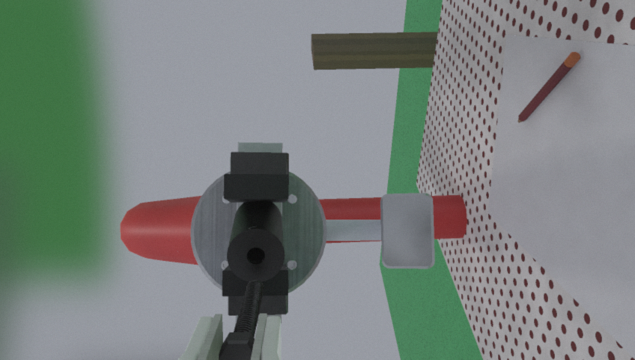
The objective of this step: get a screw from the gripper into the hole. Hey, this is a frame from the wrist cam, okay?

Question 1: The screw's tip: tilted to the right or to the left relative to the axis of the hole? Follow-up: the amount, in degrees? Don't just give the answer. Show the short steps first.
Tip at [255, 287]
30 mm back along its center line: [244, 333]
If it were straight, that would be at [252, 337]
The difference has a component of 8.3 px to the left
At about 3.65 px/mm, that's 8.3 / 3.65 = 2.3 mm
Its back end leans asin(2.3 / 30) = 4° that way, so its tip points to the right
Answer: Right, 4°
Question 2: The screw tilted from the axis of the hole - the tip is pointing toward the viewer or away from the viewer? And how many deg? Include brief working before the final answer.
If it were straight, the screw would be seen about 26° from end-on
It's seen about 25° from end-on
Its back end leans 26 - 25 = 1° toward the viewer, so its tip points away from the viewer
Answer: Away, 1°
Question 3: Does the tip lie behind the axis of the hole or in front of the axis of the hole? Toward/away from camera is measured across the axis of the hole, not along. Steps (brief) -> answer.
Tip at [255, 287], hole at [255, 256]
Gap along the axis ≈ 7.7 mm
Pushed straight in, it lands at [255, 277]
Its miss has a component of 21.7 px away from the viewer
Scale that way ≈ 2.66 px/mm
Offset = 21.7 / 2.66 = 8.2 mm
Answer: Behind
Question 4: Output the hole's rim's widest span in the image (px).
18 px
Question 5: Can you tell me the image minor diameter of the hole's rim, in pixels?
17 px
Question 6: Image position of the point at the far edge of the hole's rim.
[255, 264]
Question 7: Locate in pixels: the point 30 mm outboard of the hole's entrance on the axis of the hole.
[253, 297]
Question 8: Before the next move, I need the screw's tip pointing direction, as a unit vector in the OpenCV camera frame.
[-0.02, -0.20, 0.98]
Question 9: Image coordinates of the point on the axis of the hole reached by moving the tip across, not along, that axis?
[255, 265]
